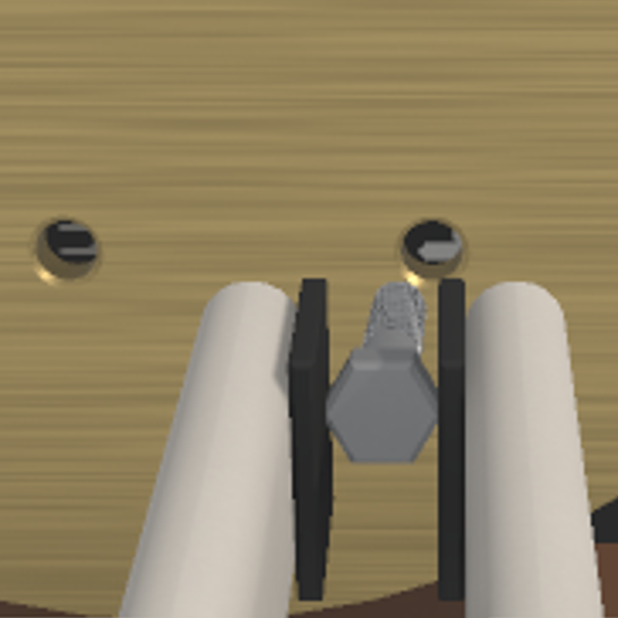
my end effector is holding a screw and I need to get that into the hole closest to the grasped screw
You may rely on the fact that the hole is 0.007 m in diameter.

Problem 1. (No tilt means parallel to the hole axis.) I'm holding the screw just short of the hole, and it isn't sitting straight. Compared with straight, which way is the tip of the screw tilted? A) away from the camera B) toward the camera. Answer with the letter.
A

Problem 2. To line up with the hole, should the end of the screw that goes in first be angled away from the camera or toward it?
toward

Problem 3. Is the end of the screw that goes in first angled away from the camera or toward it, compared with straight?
away

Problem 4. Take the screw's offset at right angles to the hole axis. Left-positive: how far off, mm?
3 mm

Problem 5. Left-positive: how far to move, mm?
-3 mm

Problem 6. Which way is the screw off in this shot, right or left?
It's off to the left.

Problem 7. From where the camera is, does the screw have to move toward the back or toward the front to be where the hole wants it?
front

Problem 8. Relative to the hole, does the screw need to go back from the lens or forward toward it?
Forward toward the lens, 4 mm.
